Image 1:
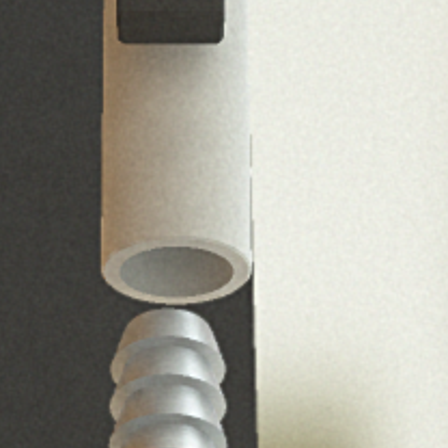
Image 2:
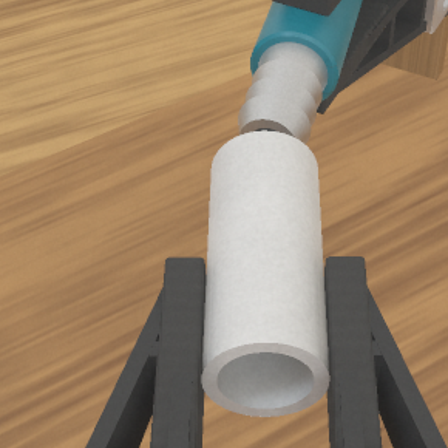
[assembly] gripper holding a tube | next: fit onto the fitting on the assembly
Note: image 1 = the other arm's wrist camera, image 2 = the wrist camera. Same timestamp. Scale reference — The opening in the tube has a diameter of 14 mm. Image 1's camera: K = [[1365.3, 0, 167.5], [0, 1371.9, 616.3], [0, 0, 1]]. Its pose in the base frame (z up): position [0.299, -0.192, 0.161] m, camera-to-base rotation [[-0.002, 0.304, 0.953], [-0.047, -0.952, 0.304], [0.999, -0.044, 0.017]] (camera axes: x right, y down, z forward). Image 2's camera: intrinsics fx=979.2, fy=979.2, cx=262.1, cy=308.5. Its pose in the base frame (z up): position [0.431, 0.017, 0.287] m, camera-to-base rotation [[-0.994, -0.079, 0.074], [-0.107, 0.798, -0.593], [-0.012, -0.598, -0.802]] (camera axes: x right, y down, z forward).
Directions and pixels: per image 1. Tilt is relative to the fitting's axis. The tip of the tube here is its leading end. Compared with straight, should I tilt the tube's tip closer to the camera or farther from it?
Closer to the camera.

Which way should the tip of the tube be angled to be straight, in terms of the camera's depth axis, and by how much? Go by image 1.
Toward the camera, 14°

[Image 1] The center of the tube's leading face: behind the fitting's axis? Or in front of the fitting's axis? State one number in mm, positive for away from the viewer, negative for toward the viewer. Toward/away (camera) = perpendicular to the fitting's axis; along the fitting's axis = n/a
-1

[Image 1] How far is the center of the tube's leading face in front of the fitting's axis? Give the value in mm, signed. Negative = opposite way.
1

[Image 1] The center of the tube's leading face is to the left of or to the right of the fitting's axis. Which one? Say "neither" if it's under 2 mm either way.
neither

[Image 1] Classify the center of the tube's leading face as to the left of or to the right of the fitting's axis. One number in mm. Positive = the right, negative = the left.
1

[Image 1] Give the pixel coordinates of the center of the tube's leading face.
(176, 273)

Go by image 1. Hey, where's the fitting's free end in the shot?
(168, 336)

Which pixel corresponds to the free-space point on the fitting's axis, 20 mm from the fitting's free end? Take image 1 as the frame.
(168, 206)

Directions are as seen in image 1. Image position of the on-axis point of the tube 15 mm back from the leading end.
(176, 160)

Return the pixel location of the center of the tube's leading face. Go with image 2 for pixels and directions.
(264, 171)

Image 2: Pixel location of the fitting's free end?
(268, 142)

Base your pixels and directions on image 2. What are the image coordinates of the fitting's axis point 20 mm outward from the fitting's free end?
(240, 221)

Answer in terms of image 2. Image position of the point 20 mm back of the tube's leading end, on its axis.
(265, 257)

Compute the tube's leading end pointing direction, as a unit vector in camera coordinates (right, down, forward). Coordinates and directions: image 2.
[0.00, -0.77, 0.63]

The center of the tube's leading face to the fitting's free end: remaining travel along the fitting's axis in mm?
8 mm

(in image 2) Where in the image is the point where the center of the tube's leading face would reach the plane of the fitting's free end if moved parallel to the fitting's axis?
(275, 139)

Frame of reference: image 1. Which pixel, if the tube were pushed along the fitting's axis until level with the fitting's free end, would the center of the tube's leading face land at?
(176, 329)
